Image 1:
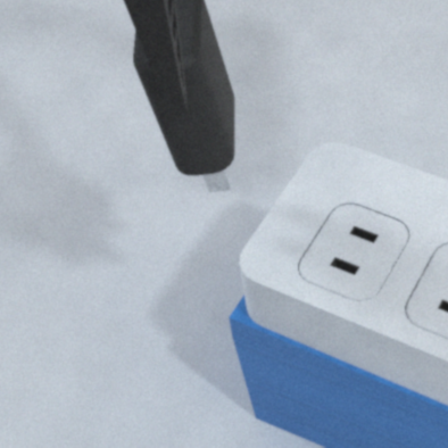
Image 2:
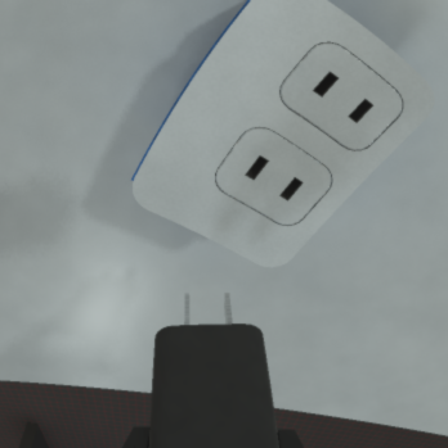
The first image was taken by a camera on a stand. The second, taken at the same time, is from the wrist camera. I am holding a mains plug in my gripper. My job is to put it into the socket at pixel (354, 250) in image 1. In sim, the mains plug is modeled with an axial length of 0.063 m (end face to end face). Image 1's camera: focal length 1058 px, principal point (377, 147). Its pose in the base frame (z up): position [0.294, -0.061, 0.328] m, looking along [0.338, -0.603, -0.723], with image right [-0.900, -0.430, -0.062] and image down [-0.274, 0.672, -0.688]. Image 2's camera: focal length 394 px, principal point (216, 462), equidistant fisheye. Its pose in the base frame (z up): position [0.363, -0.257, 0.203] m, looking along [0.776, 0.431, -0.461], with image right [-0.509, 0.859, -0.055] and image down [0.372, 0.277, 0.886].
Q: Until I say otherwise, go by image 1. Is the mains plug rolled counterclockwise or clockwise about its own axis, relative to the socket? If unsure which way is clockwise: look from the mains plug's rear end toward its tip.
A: counterclockwise
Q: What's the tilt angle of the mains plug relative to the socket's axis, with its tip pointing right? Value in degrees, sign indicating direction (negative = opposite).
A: 6.1
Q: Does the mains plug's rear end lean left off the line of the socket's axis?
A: yes
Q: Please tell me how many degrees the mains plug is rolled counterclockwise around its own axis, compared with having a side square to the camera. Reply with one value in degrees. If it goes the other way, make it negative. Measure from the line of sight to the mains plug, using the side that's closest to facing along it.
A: -16.1
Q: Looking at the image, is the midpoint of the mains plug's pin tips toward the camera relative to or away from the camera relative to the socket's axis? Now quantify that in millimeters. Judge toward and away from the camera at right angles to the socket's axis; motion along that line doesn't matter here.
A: away, 22 mm
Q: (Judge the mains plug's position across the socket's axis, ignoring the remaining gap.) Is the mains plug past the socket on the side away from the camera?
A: Yes
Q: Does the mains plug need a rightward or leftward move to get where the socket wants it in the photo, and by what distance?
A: Rightward, 37 mm
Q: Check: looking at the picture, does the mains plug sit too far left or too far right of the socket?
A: Too far left
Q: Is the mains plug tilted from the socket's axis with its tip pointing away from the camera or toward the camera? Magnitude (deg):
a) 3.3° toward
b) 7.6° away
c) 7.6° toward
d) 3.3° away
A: d
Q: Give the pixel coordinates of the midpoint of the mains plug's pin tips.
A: (220, 172)
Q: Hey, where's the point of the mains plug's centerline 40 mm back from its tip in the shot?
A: (188, 82)
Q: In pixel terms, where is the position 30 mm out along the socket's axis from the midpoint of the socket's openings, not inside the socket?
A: (353, 184)
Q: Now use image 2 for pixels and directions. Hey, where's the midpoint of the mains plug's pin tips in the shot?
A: (207, 299)
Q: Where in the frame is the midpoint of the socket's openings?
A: (274, 178)
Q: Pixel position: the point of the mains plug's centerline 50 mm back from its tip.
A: (213, 431)
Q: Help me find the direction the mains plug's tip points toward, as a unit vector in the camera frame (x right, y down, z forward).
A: [-0.04, -0.91, 0.42]
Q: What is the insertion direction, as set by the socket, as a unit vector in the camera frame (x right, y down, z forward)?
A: [0.02, -0.86, 0.51]
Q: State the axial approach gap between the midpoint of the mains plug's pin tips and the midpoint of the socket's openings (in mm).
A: 16 mm
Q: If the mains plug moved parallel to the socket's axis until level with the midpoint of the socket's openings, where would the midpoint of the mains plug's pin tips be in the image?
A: (208, 274)
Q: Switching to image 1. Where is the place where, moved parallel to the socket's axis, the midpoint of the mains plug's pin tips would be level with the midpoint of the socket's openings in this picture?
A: (226, 205)
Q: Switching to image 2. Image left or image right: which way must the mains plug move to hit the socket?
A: Image right
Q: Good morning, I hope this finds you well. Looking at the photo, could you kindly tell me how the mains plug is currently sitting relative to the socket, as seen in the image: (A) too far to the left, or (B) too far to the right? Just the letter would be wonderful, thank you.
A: A
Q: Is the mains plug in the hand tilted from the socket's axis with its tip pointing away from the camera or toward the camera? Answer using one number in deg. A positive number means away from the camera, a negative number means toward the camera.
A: -6.3
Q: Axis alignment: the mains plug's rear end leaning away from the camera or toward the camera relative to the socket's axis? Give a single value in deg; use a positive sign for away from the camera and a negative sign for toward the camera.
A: 6.3
